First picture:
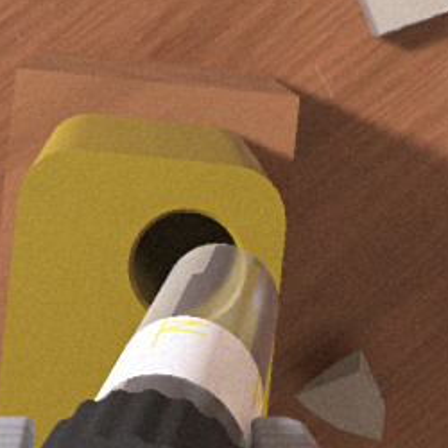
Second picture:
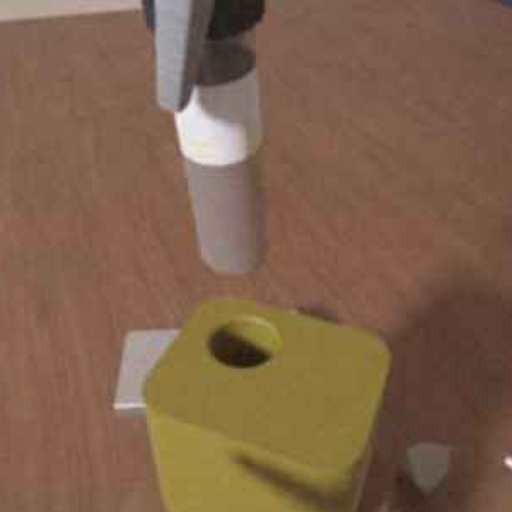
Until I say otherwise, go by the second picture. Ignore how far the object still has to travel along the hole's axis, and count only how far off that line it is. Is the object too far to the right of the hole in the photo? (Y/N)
N
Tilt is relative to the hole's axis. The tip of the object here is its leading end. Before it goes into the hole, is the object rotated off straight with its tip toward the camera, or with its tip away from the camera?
It's rotated with its tip away from the camera.
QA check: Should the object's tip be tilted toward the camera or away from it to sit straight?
The tip should be tilted 10° toward the camera.
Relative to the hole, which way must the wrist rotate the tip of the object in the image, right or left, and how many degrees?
Left, 4 degrees
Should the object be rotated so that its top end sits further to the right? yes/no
yes
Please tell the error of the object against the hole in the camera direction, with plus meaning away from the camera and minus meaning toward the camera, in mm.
+5 mm
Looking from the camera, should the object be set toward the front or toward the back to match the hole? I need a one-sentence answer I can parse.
It should be set toward the front.
